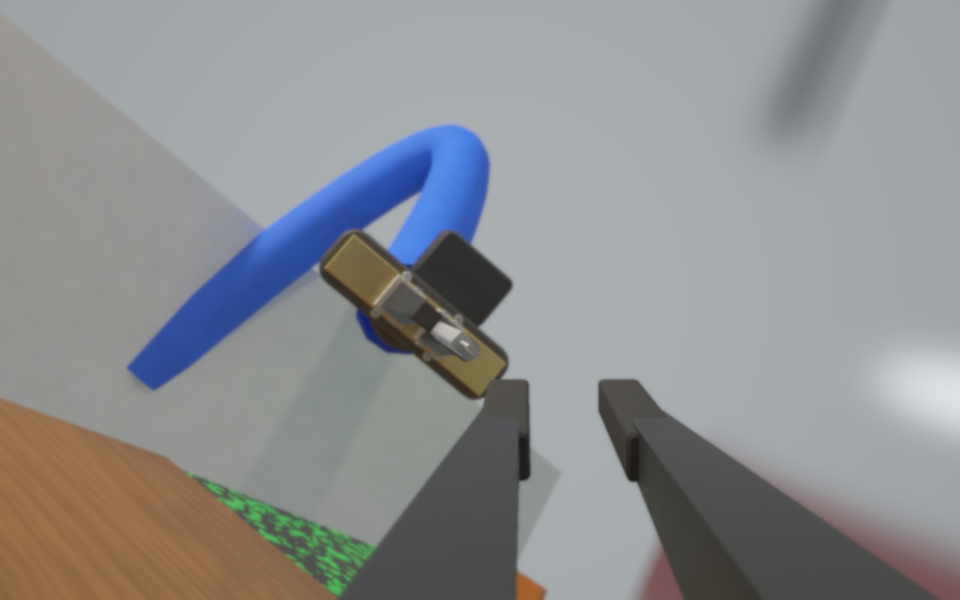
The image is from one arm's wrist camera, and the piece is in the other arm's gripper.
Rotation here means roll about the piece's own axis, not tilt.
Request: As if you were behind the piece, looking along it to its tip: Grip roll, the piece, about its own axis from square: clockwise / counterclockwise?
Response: counterclockwise
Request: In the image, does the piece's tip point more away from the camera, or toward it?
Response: toward
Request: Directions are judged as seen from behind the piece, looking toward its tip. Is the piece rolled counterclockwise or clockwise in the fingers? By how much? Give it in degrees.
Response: counterclockwise, 5°
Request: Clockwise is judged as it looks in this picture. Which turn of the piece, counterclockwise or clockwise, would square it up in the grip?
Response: counterclockwise
